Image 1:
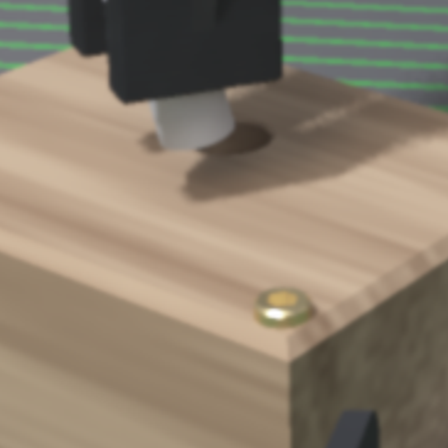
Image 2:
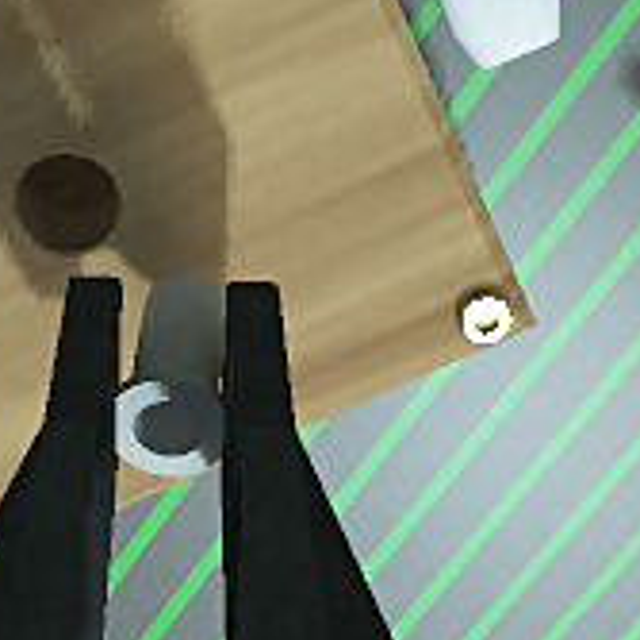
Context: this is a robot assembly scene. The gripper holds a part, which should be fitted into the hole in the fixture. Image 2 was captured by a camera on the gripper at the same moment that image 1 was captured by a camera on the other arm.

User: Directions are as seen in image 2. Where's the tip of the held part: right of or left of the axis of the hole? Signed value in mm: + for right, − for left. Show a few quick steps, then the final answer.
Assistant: Tip at x=186, y=309, hole at x=67, y=205
Gap along the axis ≈ 7.9 mm
Pushed straight in, it lands at x=186, y=282
Its miss has a component of 126.3 px right
Scale that way ≈ 8.45 px/mm
Offset = 126.3 / 8.45 = 14.9 mm
So: +14.9
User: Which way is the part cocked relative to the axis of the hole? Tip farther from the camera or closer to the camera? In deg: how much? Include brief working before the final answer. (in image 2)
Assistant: If it were straight, the part would be seen about 25° from end-on
It's seen about 37° from end-on
Its tail end leans 37 - 25 = 12° farther from the camera, so its tip points closer to the camera
So: 12 degrees closer
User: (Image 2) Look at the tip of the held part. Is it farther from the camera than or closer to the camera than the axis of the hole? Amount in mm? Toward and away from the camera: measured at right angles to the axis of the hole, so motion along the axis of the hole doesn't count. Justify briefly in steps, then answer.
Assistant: Image 2: tip at x=186, y=309, hole at x=67, y=205
Image 1: tip at x=197, y=133, hole at x=228, y=135
Let g be the gap along the axis, d the offset away from image 2's camera, and s the offset to the right in image 2
s ≈ 15.0 mm
In image 2 it looks 8.8 mm out along the axis: 0.37 g + 0.93 d - 0.1 s = 8.8
In image 1 it looks 0.5 mm out along the axis: 0.91 g - 0.11 d - 0.39 s = 0.5
Solving: g = 7.9 mm, d = 7.9 mm
So: 7.9 mm farther
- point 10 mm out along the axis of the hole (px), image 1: x=226, y=71
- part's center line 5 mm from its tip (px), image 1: x=188, y=99
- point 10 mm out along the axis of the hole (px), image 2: x=61, y=238
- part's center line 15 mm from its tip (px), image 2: x=174, y=391
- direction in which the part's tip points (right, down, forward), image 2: [0.03, -0.64, 0.77]
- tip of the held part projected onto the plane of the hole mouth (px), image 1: x=199, y=186
